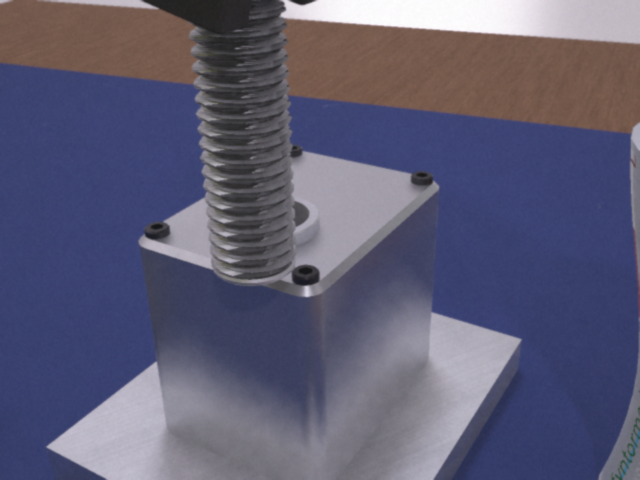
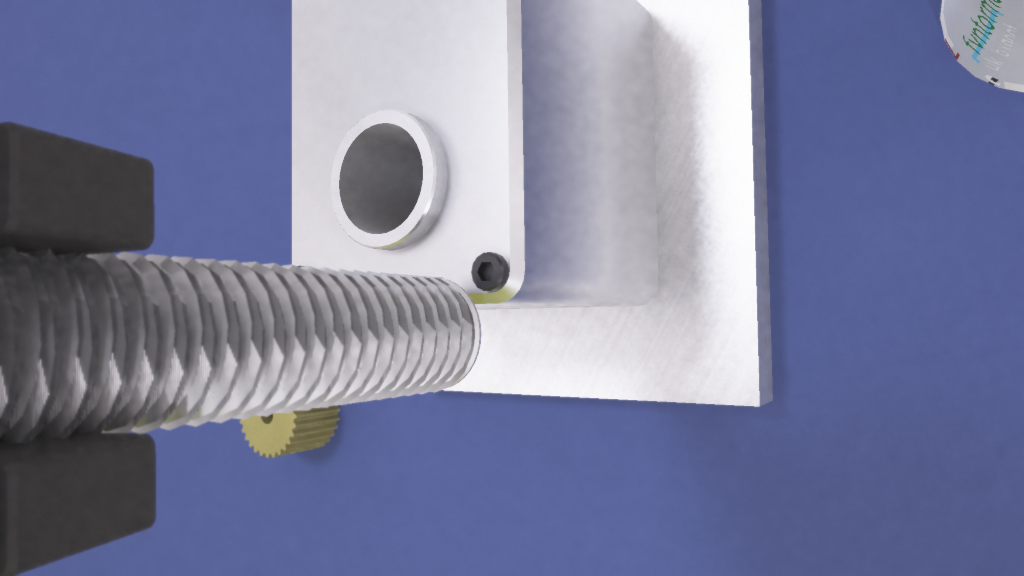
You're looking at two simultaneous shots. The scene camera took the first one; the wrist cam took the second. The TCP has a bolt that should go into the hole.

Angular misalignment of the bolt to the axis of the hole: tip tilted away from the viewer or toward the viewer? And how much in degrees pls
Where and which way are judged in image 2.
0°

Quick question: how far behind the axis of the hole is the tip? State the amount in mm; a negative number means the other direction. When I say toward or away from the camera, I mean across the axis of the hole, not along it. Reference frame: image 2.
-19.9

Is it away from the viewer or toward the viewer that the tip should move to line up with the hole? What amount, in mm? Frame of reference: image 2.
away, 19.9 mm

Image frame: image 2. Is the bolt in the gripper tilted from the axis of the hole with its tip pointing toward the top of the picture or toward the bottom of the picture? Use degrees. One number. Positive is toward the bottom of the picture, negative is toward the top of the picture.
0

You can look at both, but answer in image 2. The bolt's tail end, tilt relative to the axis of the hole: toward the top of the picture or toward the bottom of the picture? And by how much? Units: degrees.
0°

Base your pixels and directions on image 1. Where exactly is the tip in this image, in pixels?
(254, 265)

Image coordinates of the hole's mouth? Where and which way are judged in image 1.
(270, 214)

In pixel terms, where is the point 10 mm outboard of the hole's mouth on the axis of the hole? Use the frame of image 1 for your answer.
(268, 180)

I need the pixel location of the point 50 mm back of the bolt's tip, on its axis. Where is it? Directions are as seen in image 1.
(239, 49)

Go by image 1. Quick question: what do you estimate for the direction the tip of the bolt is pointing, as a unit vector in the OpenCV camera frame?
[0.02, 0.88, 0.47]

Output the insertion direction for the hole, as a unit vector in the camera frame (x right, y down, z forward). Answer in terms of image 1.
[0.02, 0.88, 0.47]

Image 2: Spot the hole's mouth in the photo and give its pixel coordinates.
(379, 178)

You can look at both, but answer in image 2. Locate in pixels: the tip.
(437, 333)

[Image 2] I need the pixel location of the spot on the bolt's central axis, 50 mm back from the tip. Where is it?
(168, 341)

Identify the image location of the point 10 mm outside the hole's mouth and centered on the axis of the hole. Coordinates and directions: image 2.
(341, 169)

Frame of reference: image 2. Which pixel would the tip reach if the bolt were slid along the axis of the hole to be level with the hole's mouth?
(448, 333)

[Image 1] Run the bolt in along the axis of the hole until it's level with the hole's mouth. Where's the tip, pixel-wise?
(255, 277)
